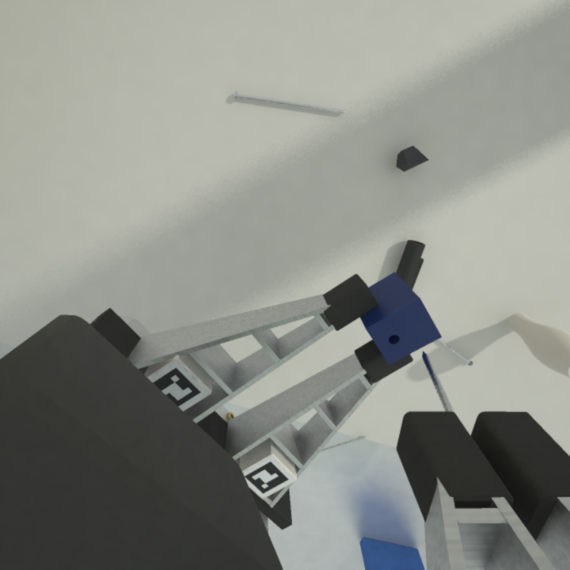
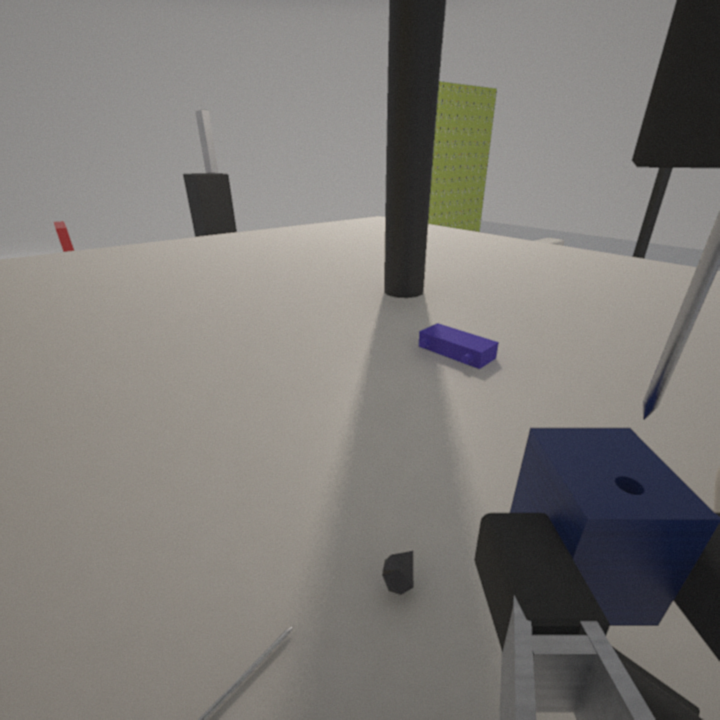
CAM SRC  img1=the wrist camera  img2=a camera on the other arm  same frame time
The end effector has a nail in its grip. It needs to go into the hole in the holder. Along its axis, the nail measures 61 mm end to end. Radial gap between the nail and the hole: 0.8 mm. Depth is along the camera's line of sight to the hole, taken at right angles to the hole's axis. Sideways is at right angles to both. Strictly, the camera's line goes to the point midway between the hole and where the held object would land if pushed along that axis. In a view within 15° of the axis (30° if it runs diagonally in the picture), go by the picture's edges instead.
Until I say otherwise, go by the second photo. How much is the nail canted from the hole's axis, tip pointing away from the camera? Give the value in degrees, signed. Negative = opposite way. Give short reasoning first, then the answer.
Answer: If it were straight, the nail would be seen about 62° from end-on
It's seen about 52° from end-on
Its rear end leans 62 - 52 = 10° nearer to the camera, so its tip points further from the camera
Answer: +10
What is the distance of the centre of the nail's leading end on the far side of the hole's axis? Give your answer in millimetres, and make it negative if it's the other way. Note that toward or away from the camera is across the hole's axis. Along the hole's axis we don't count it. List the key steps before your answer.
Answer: The second photo: tip at [644, 419], hole at [629, 485]
The first photo: tip at [422, 351], hole at [394, 339]
Let g be the gap along the axis, d the offset away from the second photo's camera, and s the offset to the right in the second photo
s ≈ -1.3 mm
In the second photo it looks 9.2 mm out along the axis: 0.81 g + 0.59 d + 0.01 s = 9.2
In the first photo it looks 5.2 mm across the axis (right is positive): 0.75 d - 0.66 s = 5.2
Solving: g = 7.2 mm, d = 5.8 mm
Answer: +5.8
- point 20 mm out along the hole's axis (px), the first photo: [420, 382]
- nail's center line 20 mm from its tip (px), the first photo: [444, 399]
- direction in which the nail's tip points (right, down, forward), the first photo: [0.15, -0.37, 0.92]
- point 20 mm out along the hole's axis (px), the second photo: [685, 352]
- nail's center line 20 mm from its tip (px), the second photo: [699, 286]
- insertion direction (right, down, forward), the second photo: [0.00, 0.89, 0.46]
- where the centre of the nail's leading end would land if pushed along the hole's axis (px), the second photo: [628, 459]
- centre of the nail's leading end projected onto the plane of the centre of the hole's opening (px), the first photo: [413, 338]
